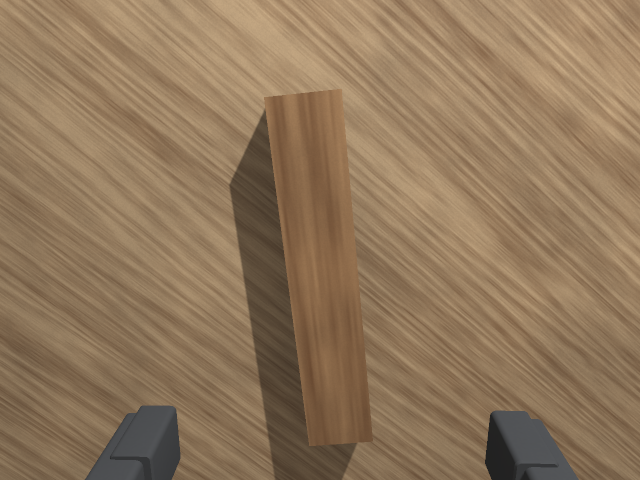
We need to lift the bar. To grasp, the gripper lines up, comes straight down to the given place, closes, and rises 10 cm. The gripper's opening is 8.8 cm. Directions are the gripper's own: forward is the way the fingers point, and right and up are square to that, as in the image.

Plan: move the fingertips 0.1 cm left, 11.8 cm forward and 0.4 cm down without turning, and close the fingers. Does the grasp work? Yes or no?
No

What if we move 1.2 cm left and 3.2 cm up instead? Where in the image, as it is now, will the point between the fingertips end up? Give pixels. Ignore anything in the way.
(288, 332)

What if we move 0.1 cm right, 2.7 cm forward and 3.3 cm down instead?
(333, 464)

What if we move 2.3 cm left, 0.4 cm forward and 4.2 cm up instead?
(250, 293)

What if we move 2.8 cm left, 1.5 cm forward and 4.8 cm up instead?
(235, 259)

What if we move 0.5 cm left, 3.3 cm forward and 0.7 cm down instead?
(316, 392)

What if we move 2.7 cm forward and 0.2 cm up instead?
(332, 379)

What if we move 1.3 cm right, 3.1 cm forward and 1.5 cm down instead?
(368, 415)
